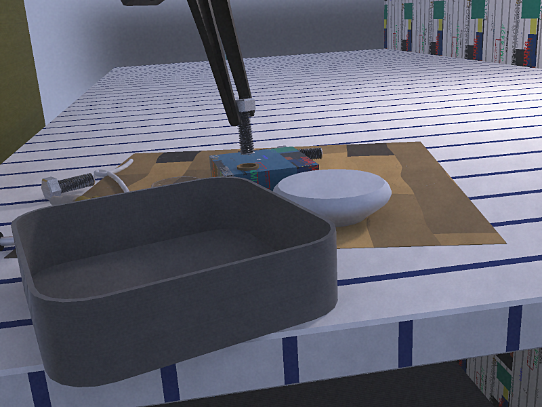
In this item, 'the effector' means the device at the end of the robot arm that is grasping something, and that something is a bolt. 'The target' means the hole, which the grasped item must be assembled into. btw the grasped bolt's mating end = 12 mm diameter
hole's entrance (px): (247, 165)
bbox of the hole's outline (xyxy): [239, 163, 256, 167]
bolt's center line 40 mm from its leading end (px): (241, 103)
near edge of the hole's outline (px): (248, 167)
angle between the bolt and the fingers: 12°
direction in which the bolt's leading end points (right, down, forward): [0.10, 0.97, 0.20]
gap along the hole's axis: 8.7 mm
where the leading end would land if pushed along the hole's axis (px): (248, 164)
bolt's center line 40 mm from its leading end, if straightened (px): (244, 103)
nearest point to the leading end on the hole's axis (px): (247, 154)

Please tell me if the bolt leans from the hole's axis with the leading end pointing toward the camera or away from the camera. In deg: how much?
toward, 6°

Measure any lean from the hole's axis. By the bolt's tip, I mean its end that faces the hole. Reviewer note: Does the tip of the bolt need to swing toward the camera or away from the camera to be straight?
The tip needs to swing 6° away from the camera.

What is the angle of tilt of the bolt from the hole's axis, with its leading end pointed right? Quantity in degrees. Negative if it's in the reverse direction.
2

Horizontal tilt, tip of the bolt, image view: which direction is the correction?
Left

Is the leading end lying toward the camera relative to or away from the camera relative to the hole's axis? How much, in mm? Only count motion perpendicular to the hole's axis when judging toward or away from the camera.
Hard to tell from this view: somewhere between 3.0 mm toward and 11.0 mm away. I'd look again from closer, or from another side.
